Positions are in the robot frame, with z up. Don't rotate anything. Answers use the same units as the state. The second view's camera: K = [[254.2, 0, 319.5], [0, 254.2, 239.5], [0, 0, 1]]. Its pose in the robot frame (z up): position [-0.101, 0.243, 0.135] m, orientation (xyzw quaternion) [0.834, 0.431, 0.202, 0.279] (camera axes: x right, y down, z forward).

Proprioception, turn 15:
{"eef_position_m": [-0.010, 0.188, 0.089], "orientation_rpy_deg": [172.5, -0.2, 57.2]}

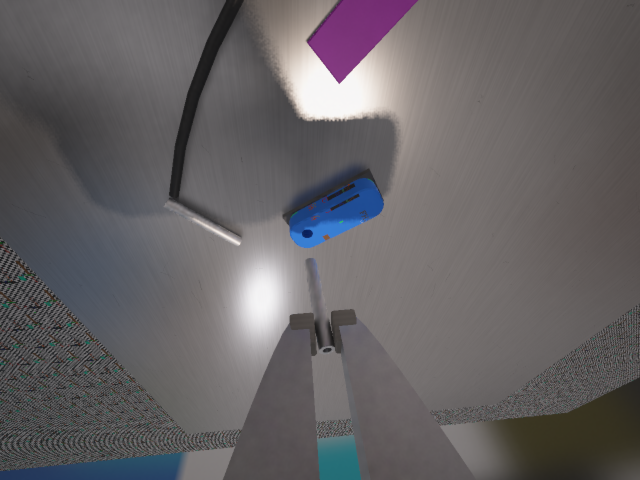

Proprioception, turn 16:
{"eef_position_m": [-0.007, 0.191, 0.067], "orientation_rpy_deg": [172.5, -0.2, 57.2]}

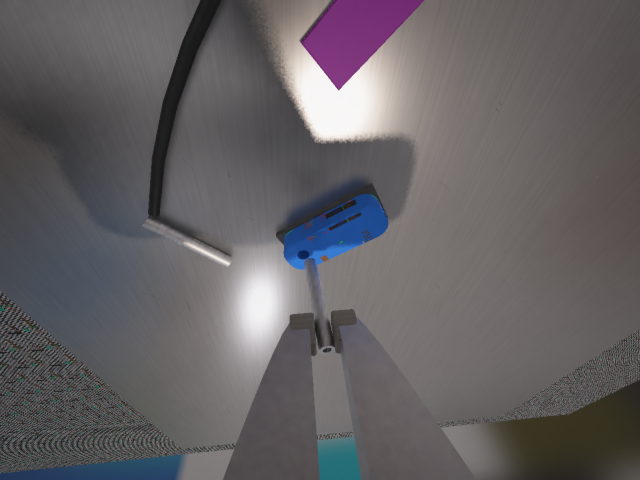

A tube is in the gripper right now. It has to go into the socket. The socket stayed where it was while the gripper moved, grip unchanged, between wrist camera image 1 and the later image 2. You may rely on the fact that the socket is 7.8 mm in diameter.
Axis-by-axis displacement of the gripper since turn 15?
[0.003, 0.003, -0.022]
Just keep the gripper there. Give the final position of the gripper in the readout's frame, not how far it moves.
[-0.007, 0.191, 0.067]
